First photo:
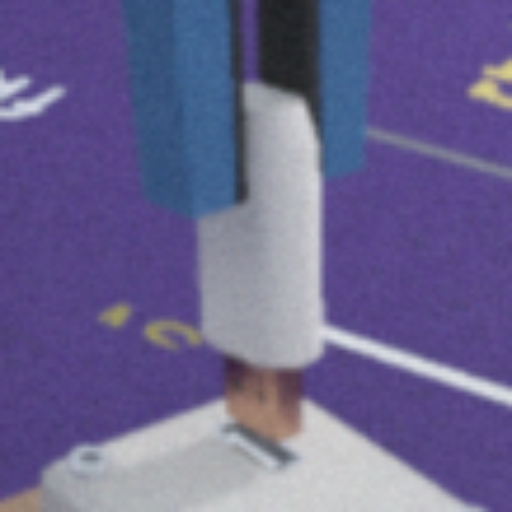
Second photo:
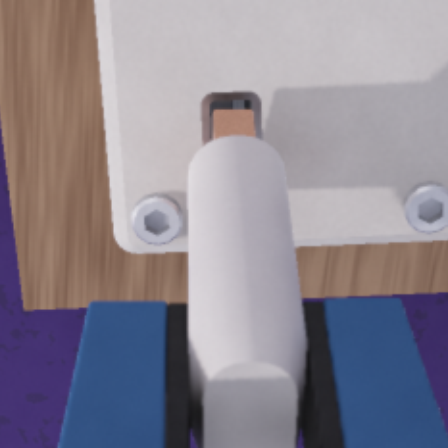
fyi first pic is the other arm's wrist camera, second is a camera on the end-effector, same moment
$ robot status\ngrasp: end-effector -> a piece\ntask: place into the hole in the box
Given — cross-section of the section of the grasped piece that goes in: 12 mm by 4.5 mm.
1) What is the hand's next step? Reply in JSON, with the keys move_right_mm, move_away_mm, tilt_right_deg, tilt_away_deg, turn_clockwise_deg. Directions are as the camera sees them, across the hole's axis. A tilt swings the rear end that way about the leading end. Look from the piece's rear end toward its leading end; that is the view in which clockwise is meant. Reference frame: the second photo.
{"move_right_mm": 0.0, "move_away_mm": 0.7, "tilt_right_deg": 1, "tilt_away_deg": -9, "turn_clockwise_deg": -2}

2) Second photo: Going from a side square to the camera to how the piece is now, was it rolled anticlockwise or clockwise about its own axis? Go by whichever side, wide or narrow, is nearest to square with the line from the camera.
clockwise
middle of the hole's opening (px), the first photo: [258, 443]
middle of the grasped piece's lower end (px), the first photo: [263, 425]
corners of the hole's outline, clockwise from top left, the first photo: [215, 428], [243, 418], [301, 458], [273, 469]
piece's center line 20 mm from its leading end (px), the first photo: [259, 290]
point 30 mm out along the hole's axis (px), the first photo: [275, 252]
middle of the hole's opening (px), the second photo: [232, 151]
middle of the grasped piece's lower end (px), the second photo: [232, 156]
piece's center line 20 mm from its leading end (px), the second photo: [238, 253]
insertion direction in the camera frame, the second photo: [-0.01, -0.47, 0.88]
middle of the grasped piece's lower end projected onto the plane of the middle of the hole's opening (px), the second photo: [231, 146]
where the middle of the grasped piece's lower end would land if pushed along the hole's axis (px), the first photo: [262, 445]
